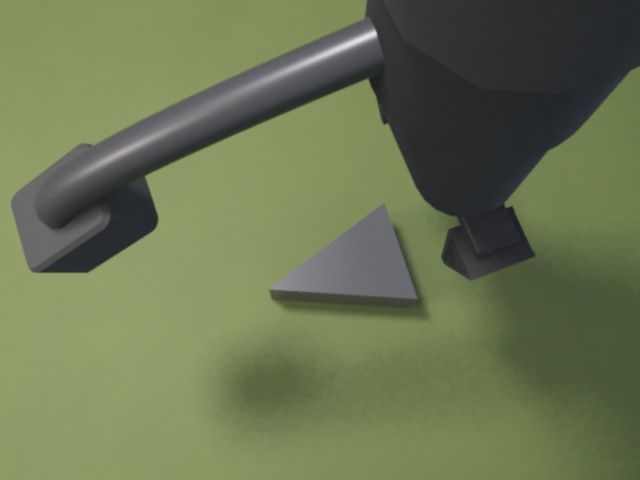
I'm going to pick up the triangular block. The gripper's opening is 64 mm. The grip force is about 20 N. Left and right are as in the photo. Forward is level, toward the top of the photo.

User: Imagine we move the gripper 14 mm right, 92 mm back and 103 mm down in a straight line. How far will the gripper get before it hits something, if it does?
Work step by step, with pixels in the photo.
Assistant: Path of the gripper's tip: (424, 185) to (428, 411)
Height above the table: 101 mm to -2 mm
After 96 mm, a finger hits the triangular block at (411, 283).
Answer: About 96 mm
